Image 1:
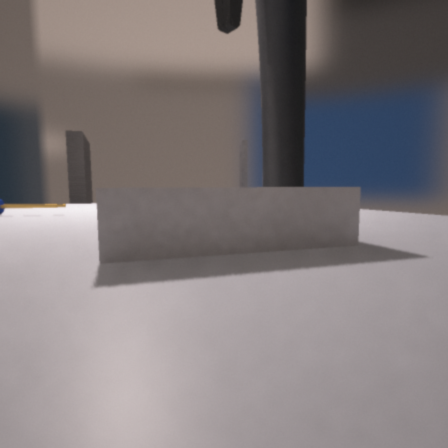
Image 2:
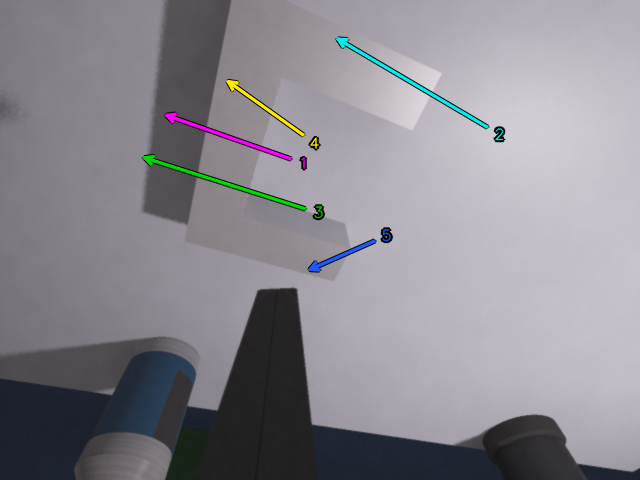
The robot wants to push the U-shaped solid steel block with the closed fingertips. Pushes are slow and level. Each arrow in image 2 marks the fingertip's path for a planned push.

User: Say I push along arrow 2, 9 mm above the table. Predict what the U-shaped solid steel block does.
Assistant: It slides, and turns counterclockwise by about 25° (seen from above).
